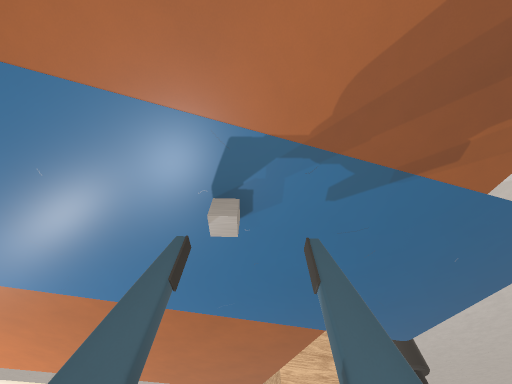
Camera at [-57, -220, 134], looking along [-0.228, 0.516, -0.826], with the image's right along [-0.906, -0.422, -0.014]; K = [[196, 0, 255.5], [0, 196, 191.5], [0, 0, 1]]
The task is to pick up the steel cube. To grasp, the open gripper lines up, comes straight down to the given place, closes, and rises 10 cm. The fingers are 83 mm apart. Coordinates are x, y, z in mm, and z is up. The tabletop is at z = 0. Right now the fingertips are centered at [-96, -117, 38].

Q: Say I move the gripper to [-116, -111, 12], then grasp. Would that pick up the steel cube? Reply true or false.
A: false

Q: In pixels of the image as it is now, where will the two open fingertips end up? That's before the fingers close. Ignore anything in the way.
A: [219, 229] and [314, 230]

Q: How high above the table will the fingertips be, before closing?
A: 12 mm
